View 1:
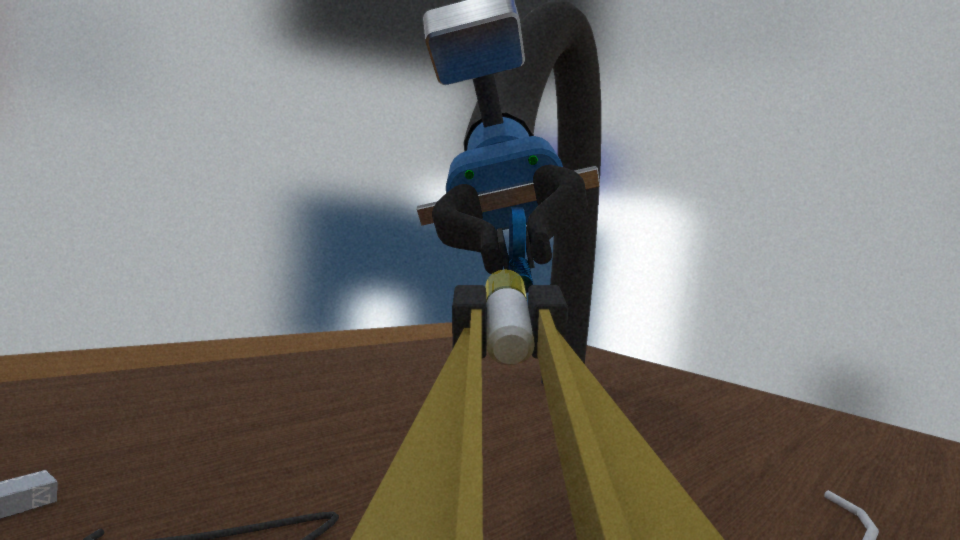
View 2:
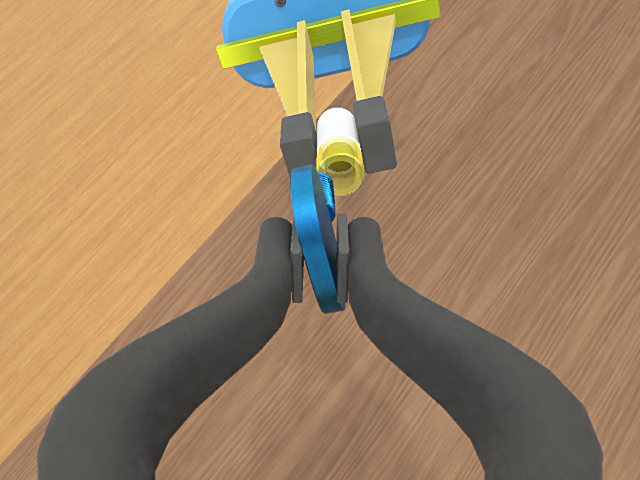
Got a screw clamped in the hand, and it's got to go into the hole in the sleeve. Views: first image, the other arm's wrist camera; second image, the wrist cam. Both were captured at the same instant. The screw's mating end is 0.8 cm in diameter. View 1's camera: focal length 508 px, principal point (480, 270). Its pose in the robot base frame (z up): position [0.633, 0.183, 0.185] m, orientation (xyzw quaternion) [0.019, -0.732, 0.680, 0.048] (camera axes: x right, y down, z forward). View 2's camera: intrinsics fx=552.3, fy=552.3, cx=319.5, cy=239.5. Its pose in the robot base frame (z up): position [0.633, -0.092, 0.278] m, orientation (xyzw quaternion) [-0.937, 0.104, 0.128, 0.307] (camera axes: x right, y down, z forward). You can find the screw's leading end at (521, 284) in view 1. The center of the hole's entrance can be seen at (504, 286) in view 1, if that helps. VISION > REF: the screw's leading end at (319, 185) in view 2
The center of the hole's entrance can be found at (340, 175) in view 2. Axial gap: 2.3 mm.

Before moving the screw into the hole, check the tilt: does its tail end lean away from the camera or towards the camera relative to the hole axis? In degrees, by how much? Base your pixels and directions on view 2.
0.0 degrees

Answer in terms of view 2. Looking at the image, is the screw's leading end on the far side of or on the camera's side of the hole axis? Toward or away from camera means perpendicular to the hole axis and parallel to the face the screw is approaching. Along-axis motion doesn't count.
Far side

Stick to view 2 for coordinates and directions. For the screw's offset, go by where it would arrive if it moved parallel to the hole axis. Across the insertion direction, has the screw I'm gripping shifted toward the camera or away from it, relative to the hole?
It has shifted away from the camera.

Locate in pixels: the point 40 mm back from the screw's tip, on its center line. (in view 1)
(514, 241)

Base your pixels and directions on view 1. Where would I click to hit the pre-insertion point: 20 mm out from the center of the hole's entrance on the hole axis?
(502, 262)

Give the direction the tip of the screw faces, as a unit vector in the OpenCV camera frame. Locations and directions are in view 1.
[0.00, 0.43, -0.90]

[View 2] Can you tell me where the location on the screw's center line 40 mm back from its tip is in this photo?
(319, 272)

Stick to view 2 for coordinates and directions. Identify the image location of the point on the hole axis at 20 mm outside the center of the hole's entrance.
(343, 211)

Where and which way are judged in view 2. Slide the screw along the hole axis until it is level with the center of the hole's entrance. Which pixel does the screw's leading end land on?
(319, 181)

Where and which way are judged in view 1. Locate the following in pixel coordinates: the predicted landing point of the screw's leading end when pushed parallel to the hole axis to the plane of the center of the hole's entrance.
(522, 287)

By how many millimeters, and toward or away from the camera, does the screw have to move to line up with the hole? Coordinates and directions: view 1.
1 mm toward the camera.
